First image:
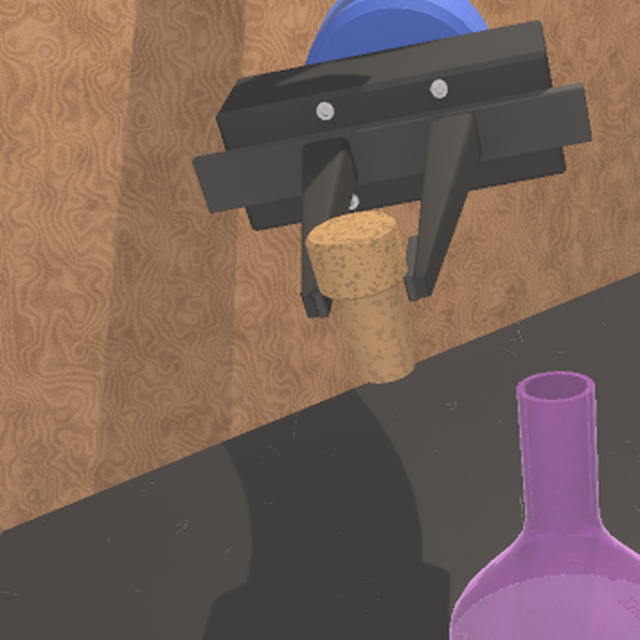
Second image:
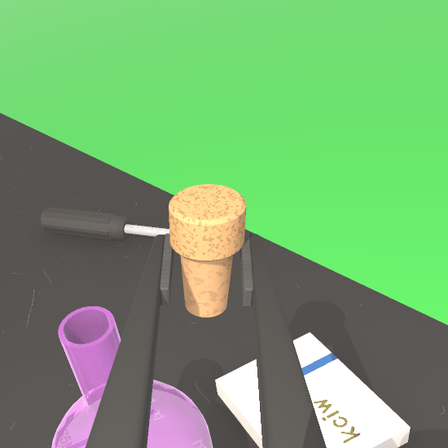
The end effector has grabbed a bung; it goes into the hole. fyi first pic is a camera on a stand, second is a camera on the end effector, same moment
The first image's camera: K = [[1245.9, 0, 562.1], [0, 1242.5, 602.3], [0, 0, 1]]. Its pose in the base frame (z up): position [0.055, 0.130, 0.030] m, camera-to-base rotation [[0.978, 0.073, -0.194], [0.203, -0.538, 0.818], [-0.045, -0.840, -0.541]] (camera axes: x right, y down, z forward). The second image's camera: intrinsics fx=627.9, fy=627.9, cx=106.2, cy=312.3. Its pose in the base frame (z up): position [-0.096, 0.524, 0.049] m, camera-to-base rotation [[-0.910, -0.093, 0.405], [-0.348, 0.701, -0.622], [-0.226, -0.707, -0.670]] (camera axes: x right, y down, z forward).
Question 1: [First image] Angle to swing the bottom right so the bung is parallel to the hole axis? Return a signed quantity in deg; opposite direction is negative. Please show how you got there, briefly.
Bottom at (389,370)
30 mm back along its center line: (355,250)
If it were straight, that would be at (373,245)
The difference has a component of 17.7 px left
At about 4.49 px/mm, that's 17.7 / 4.49 = 3.9 mm
Its back end leans asin(3.9 / 30) = 7° that way, so its bottom points right
=> -7
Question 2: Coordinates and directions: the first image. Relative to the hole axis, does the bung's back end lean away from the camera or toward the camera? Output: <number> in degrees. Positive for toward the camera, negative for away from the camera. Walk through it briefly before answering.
If it were straight, the bung would be seen about 68° from end-on
It's seen about 65° from end-on
Its back end leans 68 - 65 = 3° toward the camera, so its bottom points away from the camera
=> 3
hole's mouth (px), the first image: (555,386)
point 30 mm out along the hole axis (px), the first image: (549,263)
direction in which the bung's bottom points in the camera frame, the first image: [0.17, 0.78, 0.60]
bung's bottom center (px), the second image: (205,303)
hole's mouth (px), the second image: (86,326)
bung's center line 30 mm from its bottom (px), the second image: (207,218)
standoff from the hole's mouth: 6.3 mm
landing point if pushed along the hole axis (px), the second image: (208,318)
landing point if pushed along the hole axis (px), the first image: (392,394)
